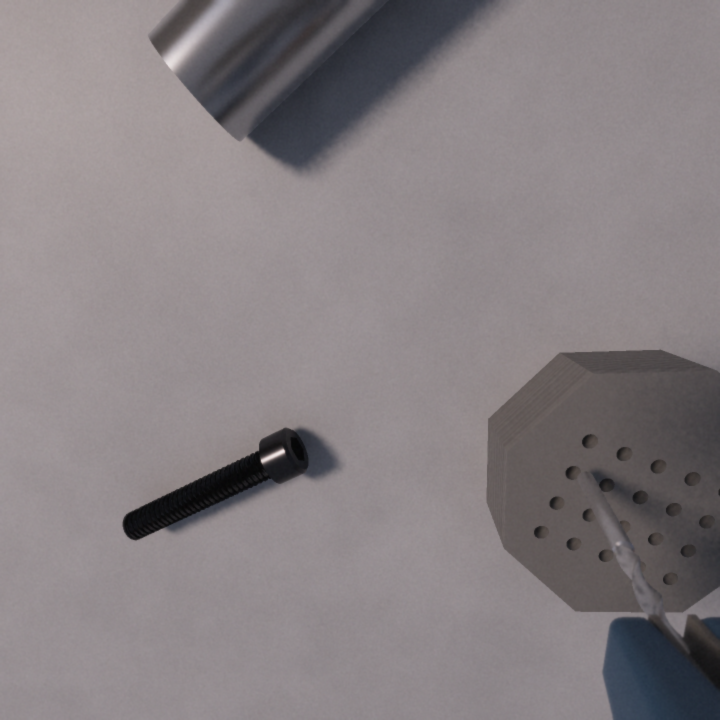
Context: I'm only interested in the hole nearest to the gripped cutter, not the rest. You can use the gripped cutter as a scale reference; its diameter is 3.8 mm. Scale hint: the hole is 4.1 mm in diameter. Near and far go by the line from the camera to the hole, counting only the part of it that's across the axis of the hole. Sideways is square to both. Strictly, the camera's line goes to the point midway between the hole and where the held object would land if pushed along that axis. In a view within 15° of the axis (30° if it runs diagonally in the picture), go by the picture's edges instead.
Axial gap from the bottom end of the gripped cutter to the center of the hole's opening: 7 mm
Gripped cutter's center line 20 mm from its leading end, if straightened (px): (625, 525)
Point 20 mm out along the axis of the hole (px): (608, 516)
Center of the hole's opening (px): (573, 472)

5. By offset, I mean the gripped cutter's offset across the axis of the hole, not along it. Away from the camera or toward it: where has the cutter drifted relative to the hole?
Toward it

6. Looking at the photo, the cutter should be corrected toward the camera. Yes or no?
No

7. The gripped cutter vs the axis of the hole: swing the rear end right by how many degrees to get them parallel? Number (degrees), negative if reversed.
7
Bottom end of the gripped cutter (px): (585, 477)
